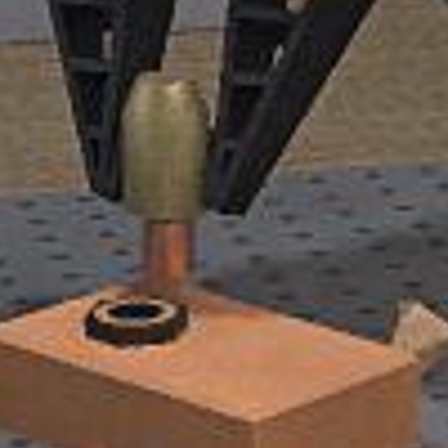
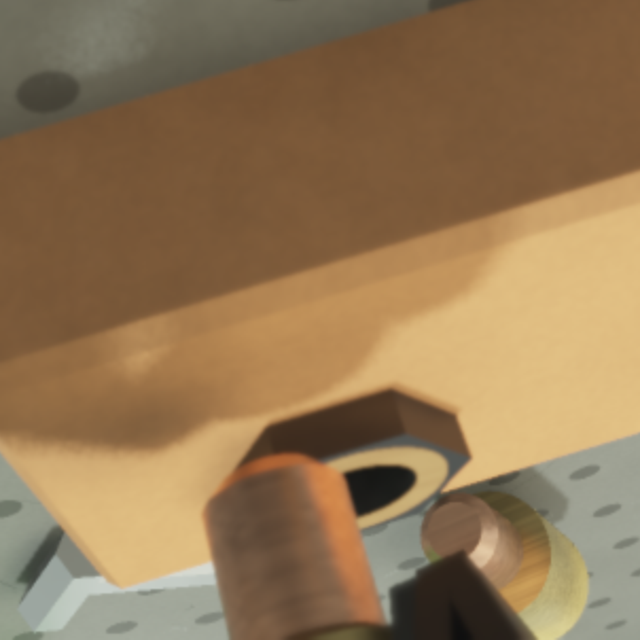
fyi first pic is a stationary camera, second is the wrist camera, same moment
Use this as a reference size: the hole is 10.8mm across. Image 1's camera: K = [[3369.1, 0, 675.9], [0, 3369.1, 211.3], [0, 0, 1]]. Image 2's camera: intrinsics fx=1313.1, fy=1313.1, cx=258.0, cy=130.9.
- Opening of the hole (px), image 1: (135, 311)
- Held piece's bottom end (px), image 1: (168, 276)
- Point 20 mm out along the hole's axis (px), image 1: (132, 212)
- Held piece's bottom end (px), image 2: (268, 479)
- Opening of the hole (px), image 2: (353, 494)
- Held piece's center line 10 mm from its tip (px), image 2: (304, 617)
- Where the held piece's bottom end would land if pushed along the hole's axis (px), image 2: (259, 447)
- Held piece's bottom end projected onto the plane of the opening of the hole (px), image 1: (168, 288)
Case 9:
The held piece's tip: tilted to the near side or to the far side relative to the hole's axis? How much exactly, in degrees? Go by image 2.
1° to the far side
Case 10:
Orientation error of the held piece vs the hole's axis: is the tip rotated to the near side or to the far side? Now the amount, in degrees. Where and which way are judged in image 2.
1° to the far side
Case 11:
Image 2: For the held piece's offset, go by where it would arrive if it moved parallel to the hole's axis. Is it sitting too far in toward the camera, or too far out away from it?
Too far in toward the camera
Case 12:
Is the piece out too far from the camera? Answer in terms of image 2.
No
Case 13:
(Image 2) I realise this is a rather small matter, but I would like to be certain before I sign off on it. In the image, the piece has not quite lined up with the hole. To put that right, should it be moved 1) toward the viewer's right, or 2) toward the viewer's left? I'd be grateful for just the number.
1
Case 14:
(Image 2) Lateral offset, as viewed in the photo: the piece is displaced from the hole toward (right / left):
Left
